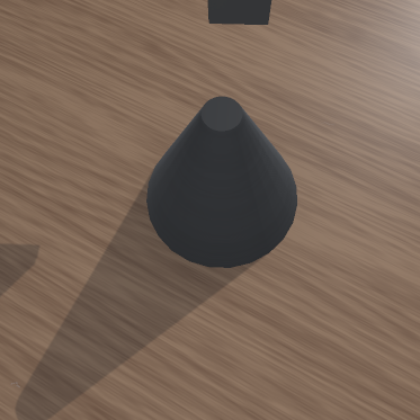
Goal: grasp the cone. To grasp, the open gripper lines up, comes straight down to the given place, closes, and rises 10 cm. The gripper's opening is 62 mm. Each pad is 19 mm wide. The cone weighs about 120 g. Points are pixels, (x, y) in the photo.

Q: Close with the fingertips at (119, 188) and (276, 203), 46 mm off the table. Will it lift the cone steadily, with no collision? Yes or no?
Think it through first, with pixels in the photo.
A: Way in: clear.
The fingers overlap it by 15 mm from their tips.
They meet a corner or a slope.
That's too steep for friction to hold.
Answer: No
